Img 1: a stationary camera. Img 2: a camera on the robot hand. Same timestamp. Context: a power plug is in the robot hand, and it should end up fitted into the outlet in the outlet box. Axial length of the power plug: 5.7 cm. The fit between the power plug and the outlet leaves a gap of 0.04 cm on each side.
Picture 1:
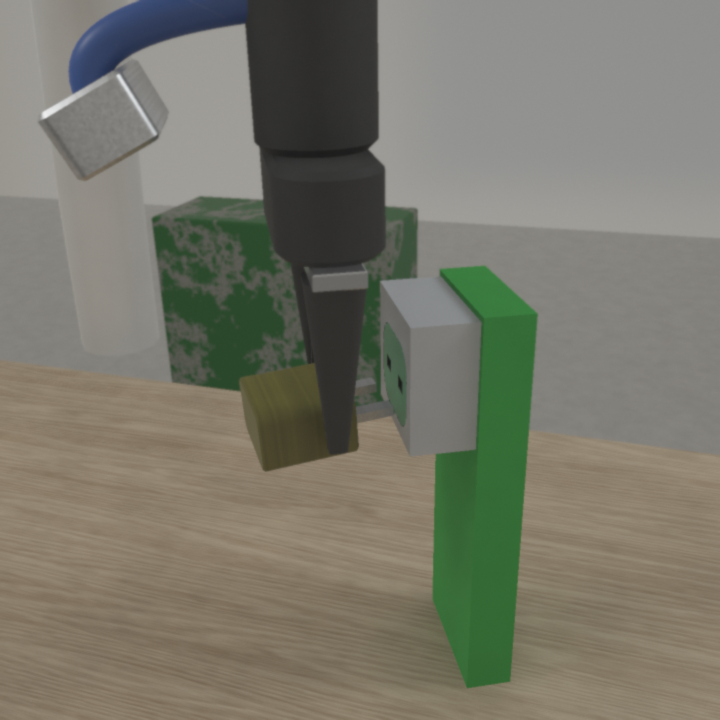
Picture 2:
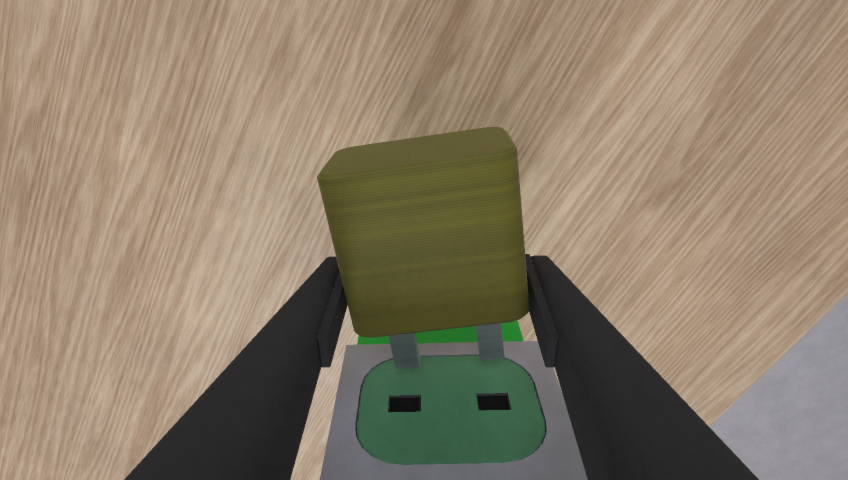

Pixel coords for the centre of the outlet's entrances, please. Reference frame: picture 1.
(394, 373)
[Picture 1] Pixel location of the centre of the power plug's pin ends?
(383, 395)
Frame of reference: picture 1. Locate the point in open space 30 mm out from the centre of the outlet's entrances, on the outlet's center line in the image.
(322, 379)
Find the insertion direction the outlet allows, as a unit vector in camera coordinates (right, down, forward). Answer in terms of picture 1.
[0.98, -0.09, 0.15]
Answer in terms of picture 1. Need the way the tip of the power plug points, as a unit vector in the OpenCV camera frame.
[0.95, -0.19, 0.24]
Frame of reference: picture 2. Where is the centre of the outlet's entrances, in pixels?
(449, 402)
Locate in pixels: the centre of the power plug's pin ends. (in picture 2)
(449, 360)
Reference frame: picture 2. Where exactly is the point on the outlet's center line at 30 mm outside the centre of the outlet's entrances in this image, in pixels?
(449, 300)
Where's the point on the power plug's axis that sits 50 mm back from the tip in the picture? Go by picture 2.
(421, 178)
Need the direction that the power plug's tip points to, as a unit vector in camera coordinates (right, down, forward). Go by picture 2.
[0.15, 0.91, 0.39]
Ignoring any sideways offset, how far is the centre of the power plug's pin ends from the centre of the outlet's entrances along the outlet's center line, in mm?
4.6 mm
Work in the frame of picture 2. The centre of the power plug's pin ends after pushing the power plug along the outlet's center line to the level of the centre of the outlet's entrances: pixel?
(449, 374)
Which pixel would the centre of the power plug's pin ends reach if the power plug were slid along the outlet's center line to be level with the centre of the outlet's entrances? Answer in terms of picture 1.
(394, 394)
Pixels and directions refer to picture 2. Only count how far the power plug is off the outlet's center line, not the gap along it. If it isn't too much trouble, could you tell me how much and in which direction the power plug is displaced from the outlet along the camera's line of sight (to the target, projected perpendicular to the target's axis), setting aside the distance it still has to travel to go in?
10.2 mm away from the camera
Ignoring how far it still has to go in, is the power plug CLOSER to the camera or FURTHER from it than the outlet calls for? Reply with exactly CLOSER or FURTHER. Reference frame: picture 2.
FURTHER
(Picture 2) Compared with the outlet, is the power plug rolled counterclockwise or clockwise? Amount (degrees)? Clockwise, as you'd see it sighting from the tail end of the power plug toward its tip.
Clockwise, 1.7°
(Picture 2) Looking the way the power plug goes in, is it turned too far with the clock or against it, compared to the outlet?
With it
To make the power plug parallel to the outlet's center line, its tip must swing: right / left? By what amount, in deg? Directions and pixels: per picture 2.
Left, 7.7°
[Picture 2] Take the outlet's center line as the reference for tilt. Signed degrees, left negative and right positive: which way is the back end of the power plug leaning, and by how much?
-7.7°
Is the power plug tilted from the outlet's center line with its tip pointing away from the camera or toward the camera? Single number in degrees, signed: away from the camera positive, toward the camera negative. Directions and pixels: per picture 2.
-2.8
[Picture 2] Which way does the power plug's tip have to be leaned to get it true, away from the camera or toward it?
Away
